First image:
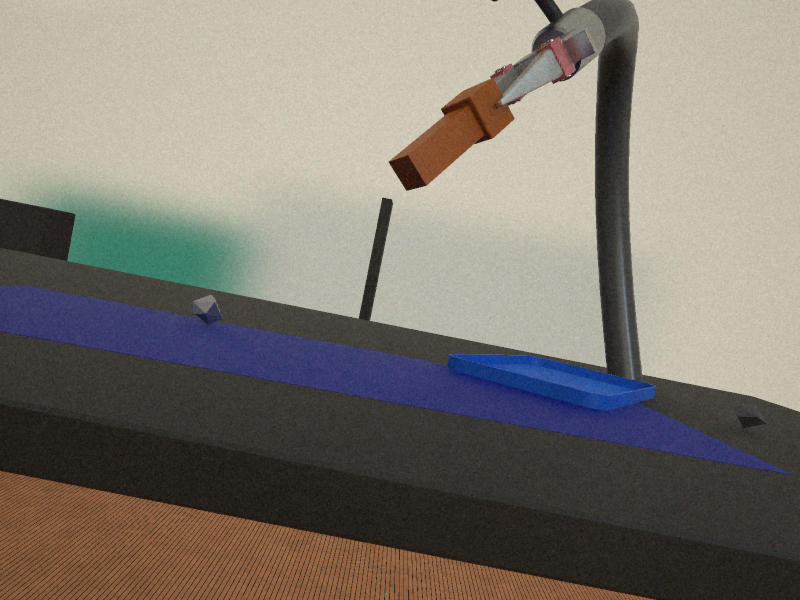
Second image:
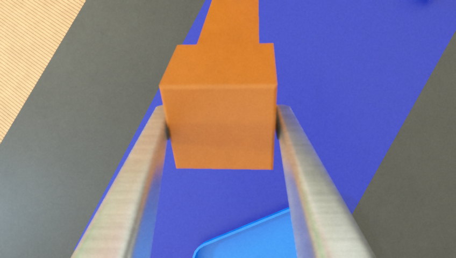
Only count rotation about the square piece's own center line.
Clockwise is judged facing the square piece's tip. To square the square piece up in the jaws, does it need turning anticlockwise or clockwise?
Anticlockwise
